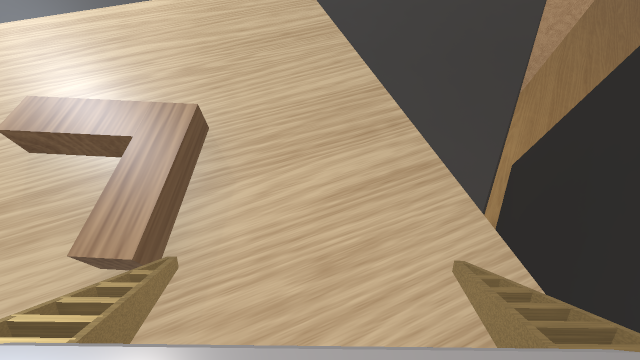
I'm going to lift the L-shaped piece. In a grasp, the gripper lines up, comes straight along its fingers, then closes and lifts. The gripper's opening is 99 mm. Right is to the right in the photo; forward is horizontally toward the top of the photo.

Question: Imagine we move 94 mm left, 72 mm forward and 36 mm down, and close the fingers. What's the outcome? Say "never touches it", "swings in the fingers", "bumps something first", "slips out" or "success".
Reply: success

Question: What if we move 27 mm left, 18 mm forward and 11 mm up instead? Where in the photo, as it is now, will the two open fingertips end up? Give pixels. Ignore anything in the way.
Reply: (101, 201) and (378, 206)

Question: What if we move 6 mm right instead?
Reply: (194, 262) and (469, 266)
